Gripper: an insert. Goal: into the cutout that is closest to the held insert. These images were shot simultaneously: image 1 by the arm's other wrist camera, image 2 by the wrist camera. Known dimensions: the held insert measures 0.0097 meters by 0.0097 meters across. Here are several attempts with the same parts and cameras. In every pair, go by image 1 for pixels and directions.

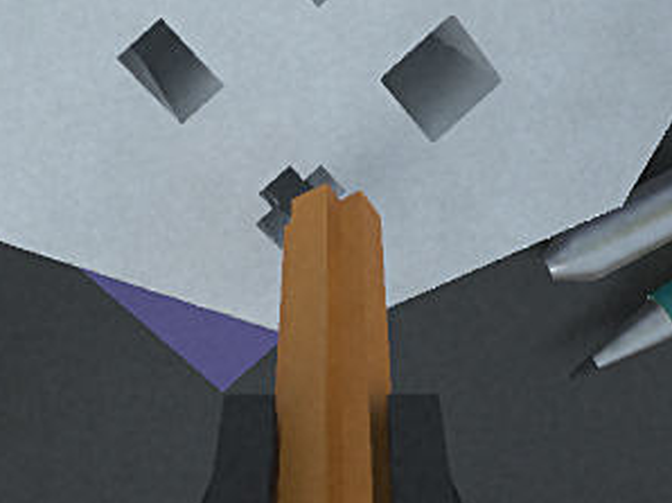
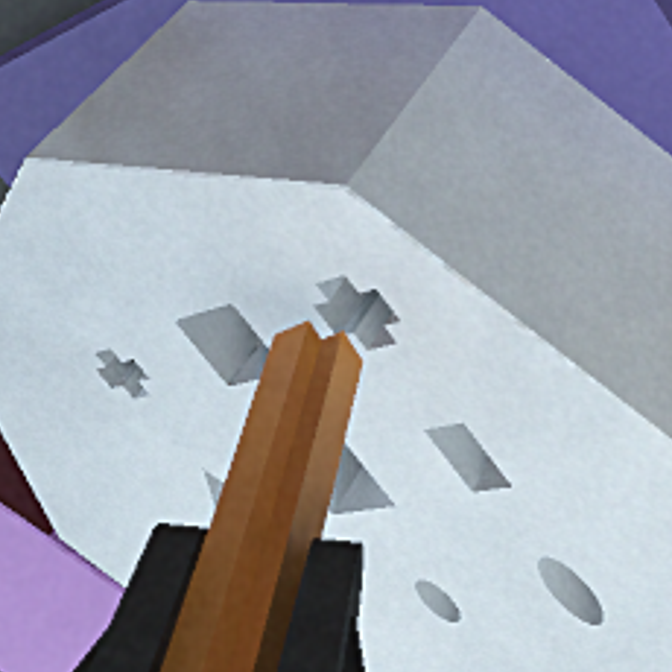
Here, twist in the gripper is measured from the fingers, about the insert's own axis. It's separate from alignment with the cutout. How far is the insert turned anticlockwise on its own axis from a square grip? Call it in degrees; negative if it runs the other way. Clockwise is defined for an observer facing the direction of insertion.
+30.6
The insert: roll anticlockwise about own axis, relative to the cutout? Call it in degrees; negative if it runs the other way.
-5.6
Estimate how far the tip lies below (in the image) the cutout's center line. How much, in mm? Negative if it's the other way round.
-1.2
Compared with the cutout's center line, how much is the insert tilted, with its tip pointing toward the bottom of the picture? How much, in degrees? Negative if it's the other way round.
-13.0
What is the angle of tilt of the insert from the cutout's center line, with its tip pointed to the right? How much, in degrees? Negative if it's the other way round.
+18.2
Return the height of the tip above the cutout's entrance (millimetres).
7.1

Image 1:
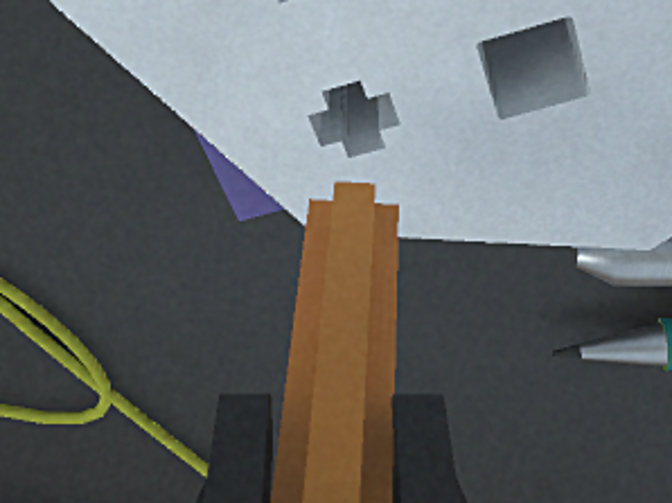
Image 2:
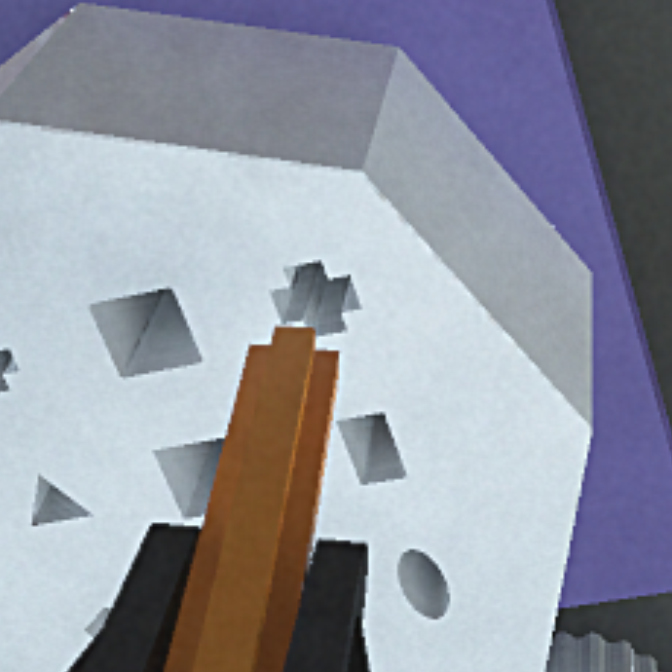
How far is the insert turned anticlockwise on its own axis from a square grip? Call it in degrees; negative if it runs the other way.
-1.7
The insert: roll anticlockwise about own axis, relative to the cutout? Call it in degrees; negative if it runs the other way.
-20.4
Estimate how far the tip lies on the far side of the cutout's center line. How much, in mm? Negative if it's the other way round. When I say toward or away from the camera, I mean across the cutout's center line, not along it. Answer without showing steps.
+2.2
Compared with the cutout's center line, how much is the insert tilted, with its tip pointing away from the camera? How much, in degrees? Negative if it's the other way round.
-1.1
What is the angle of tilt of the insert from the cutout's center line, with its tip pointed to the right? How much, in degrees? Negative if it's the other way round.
+3.7
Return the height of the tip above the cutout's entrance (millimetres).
15.9

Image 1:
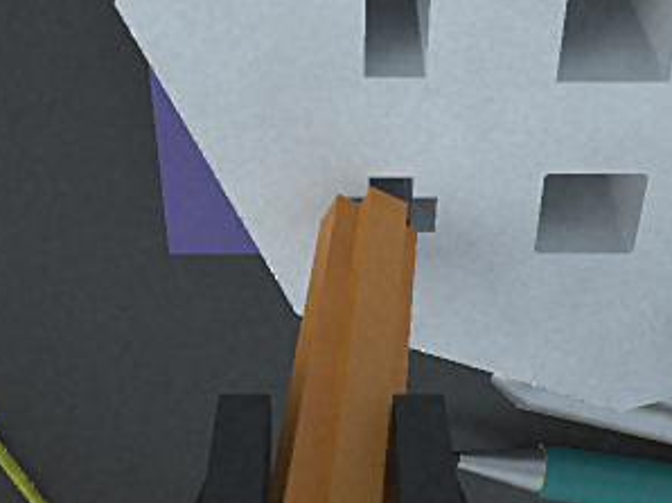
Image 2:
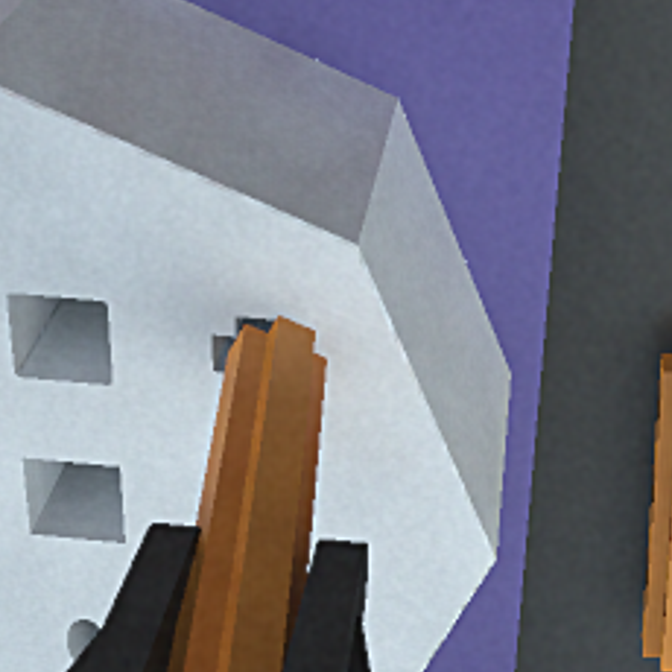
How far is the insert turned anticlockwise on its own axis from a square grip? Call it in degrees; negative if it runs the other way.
-26.2
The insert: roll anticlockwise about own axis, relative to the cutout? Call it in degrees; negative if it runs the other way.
-26.1
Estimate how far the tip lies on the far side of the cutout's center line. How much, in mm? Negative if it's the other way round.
+0.8
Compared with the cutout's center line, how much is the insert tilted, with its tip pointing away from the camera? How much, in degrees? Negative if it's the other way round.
+1.4
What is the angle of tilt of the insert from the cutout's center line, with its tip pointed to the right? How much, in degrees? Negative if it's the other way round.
+6.1
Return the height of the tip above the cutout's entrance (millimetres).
0.7
